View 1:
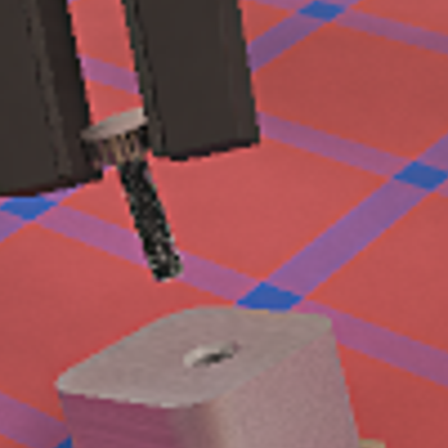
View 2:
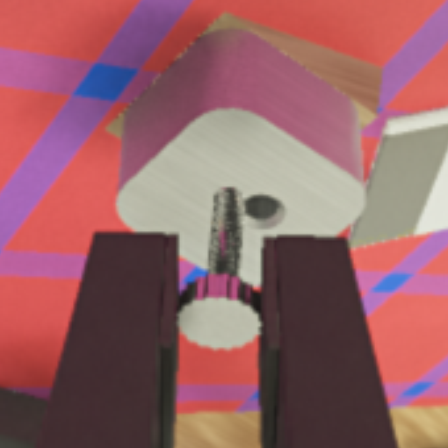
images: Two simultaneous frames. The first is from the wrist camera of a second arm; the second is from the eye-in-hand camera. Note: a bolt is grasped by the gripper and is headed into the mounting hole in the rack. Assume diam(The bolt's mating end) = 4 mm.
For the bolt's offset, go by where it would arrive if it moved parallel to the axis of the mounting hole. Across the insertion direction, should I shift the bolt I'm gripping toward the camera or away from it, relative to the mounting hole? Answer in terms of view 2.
I should shift it away from the camera.
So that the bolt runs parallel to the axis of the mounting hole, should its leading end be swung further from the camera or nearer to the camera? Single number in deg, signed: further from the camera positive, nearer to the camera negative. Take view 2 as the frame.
3
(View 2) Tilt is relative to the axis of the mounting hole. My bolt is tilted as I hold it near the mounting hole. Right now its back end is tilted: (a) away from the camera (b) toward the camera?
a
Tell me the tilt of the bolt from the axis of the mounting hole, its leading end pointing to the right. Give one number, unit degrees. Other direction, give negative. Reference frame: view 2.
3
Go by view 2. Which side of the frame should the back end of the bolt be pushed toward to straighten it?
Right
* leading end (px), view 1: (169, 274)
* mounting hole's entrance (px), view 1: (211, 353)
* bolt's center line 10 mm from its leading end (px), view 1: (142, 198)
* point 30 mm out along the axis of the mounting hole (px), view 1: (146, 103)
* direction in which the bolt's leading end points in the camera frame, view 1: [0.36, 0.88, 0.32]
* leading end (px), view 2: (229, 197)
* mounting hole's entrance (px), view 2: (260, 212)
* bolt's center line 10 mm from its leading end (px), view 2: (224, 259)
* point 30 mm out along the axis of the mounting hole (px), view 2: (263, 394)
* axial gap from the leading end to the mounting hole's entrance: 7.3 mm
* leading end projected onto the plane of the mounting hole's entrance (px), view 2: (229, 156)
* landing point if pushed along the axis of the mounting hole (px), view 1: (183, 331)
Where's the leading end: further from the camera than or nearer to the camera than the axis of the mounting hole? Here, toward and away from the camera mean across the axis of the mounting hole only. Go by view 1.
further
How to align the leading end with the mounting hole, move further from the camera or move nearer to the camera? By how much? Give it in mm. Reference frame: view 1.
10.3 mm nearer
